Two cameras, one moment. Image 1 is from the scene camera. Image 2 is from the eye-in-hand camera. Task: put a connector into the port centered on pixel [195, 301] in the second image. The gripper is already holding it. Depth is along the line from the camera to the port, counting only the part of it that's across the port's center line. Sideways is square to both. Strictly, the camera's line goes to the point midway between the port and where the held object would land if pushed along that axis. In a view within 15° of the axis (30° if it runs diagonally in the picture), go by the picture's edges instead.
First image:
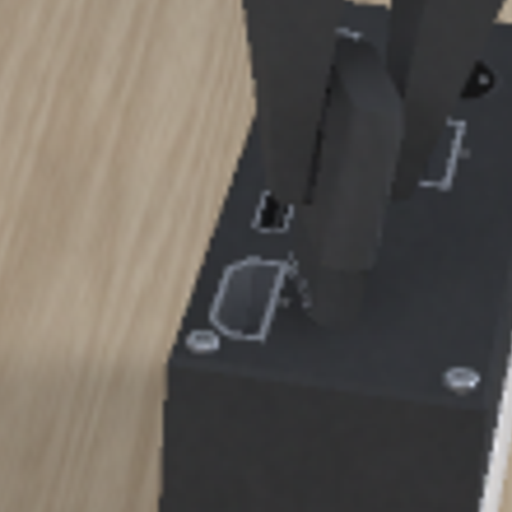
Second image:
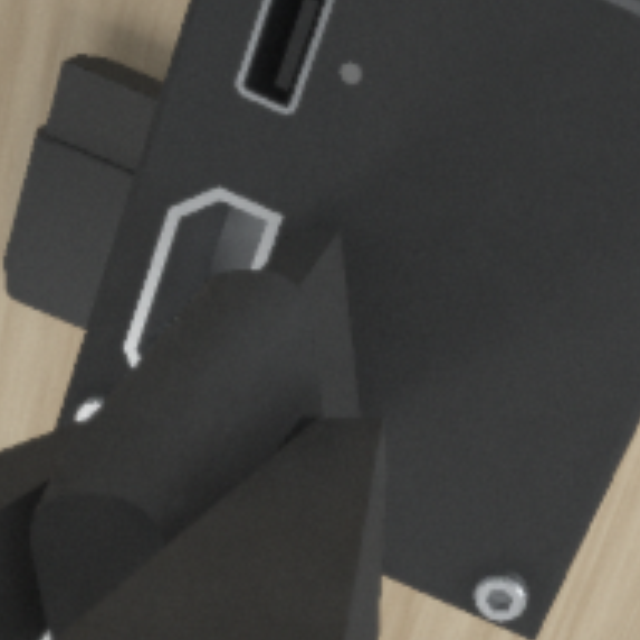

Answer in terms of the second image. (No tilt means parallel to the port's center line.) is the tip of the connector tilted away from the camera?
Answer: yes
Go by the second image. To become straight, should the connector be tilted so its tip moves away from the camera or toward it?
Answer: It should be tilted so its tip moves toward the camera.
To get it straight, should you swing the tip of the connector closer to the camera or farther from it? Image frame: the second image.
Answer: closer
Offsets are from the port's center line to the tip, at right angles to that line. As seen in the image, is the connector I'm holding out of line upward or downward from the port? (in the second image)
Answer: downward
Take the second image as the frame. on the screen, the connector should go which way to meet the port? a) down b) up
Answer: b
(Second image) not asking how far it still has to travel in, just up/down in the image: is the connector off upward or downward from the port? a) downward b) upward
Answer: a
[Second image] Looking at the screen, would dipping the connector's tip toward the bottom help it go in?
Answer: Yes
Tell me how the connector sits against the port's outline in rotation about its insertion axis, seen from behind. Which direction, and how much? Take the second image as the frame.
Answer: Counterclockwise, 24 degrees
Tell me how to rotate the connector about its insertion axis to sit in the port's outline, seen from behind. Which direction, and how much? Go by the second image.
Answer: Clockwise, 24 degrees
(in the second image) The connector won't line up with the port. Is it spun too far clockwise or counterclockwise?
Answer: It's spun 24° too far counterclockwise.
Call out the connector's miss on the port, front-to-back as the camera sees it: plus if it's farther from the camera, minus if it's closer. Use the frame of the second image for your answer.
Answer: -8 mm
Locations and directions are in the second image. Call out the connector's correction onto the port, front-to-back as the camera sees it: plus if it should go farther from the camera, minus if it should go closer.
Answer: +8 mm
